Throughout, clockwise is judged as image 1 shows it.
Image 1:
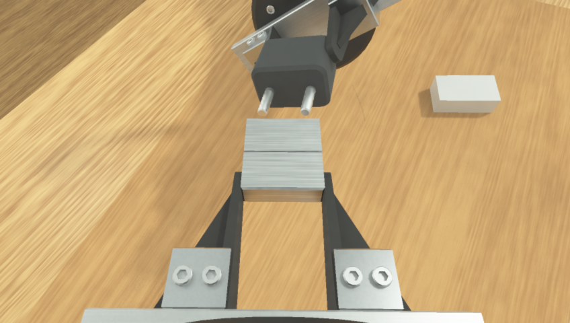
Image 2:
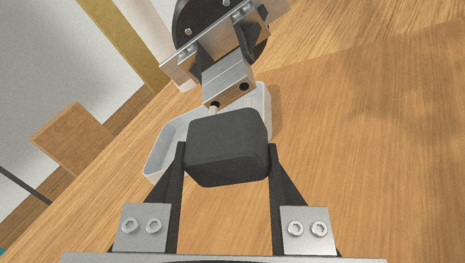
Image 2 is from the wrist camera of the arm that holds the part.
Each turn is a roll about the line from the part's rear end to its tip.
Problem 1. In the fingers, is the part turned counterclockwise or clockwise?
clockwise
